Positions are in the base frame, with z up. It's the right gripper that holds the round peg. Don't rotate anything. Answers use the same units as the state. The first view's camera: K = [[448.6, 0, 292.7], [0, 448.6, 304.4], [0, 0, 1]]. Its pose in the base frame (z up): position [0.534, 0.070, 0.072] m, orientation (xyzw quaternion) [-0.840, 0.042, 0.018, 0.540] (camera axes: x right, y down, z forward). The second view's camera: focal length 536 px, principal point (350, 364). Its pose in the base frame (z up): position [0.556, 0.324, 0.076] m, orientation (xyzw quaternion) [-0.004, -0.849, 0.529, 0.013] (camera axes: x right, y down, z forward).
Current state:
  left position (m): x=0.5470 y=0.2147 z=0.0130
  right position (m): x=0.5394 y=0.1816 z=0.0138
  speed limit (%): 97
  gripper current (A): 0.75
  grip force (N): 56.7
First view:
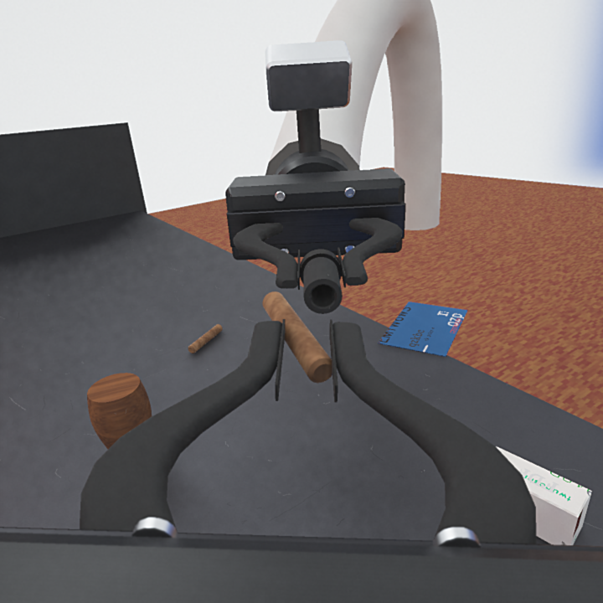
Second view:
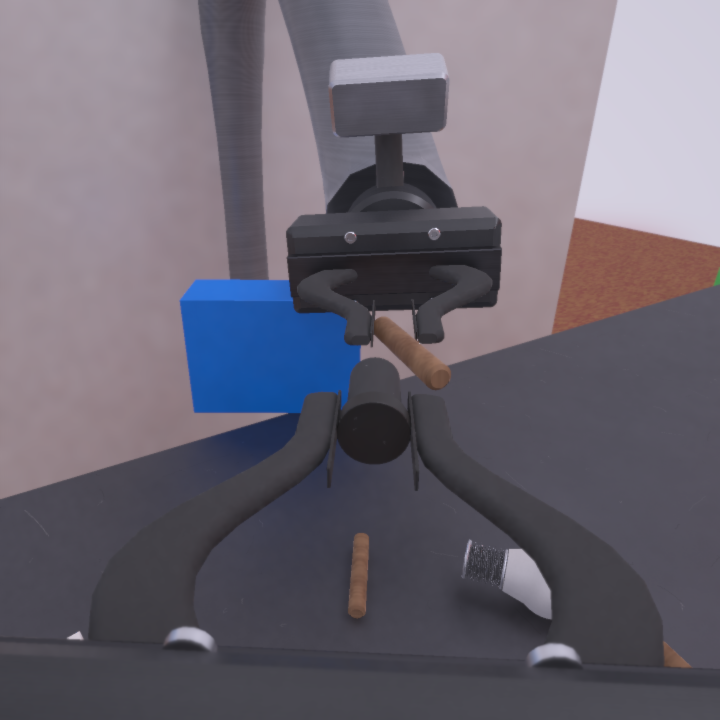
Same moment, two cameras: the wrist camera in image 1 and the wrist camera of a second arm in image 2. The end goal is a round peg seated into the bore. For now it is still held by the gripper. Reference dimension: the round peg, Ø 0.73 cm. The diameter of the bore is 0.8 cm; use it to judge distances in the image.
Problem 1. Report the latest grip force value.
56.7 N
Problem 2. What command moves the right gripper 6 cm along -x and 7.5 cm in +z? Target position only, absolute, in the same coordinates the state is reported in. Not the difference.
x=0.4794 y=0.1816 z=0.0888
